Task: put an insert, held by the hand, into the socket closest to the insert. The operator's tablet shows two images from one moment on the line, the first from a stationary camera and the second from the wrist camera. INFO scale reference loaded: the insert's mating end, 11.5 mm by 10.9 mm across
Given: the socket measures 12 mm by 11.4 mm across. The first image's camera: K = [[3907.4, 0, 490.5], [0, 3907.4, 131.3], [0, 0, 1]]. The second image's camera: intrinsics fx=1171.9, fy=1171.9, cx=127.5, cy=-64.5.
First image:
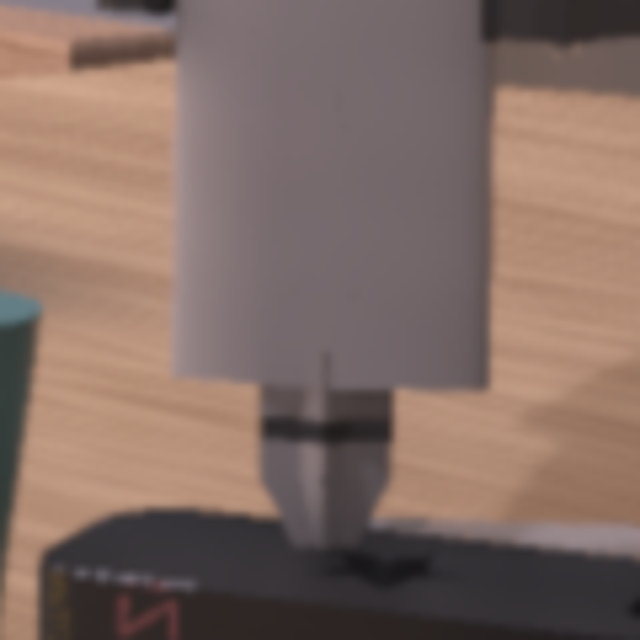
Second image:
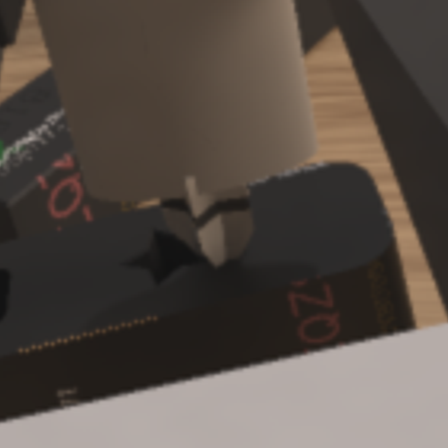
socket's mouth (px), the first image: (387, 568)
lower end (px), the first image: (325, 544)
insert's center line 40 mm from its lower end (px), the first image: (333, 77)
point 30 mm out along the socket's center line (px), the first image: (395, 217)
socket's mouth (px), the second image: (169, 252)
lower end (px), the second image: (221, 252)
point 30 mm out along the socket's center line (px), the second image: (108, 54)
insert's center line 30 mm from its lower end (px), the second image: (177, 61)
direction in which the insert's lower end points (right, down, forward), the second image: [0.21, 0.87, 0.44]
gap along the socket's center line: 0.5 mm
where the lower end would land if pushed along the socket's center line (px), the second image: (222, 255)
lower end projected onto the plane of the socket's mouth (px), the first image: (325, 550)
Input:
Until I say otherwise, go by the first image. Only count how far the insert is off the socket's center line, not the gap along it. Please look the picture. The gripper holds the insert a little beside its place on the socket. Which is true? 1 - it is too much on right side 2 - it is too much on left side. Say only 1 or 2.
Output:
2
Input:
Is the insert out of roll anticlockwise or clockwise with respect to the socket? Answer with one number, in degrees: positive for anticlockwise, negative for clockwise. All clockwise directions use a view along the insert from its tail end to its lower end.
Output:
-2
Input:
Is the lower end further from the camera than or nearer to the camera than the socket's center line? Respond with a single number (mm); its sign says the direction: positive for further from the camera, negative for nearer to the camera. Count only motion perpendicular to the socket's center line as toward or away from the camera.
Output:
5.6
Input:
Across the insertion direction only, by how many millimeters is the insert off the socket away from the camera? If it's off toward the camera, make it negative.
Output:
+5.6 mm
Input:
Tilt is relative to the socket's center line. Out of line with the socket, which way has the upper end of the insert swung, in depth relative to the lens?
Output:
Away from the lens
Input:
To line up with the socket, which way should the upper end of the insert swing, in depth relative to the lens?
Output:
Toward the lens
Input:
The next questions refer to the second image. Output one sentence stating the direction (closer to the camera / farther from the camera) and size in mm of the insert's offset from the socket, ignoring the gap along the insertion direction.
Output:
The insert is 4.1 mm closer to the camera.
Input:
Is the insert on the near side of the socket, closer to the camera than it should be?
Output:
Yes
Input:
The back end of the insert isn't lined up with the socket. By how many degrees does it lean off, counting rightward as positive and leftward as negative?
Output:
+2°
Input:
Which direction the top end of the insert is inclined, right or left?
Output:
It is inclined to the right.
